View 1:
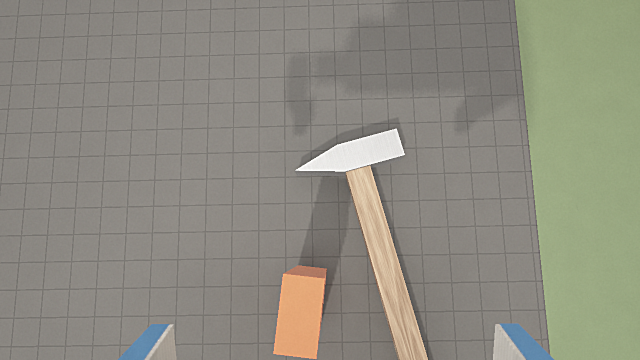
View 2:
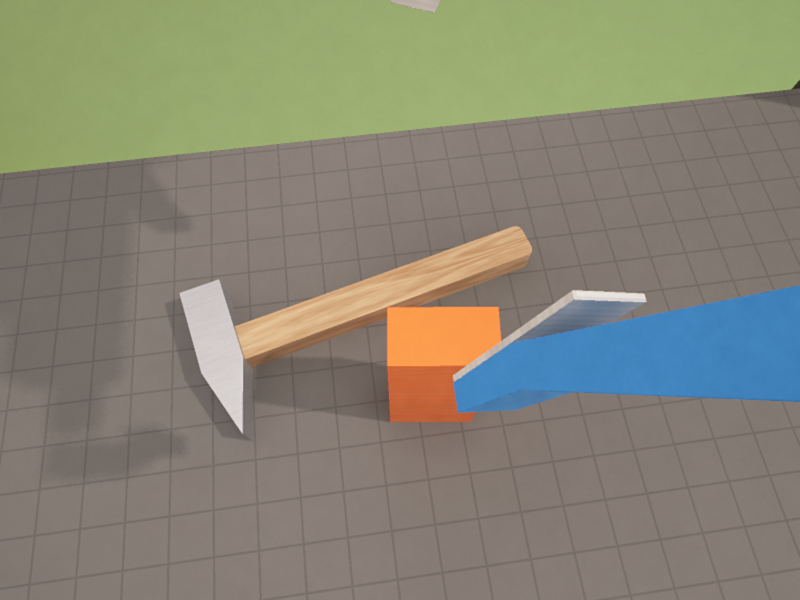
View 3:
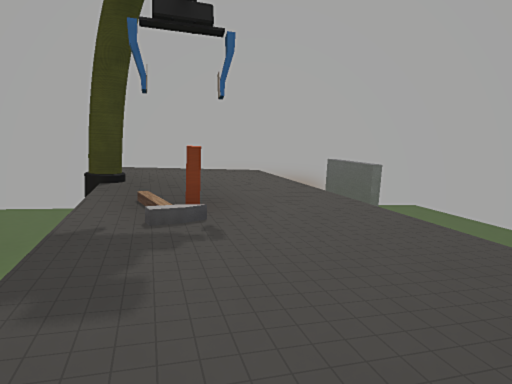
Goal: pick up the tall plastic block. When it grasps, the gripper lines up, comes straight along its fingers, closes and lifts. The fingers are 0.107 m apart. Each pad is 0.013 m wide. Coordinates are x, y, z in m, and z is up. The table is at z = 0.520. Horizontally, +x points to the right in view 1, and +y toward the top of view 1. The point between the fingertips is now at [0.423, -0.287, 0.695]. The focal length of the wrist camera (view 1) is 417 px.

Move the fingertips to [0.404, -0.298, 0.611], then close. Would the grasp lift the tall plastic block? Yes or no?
Yes

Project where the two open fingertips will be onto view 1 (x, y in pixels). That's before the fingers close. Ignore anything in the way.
[197, 327] and [398, 327]
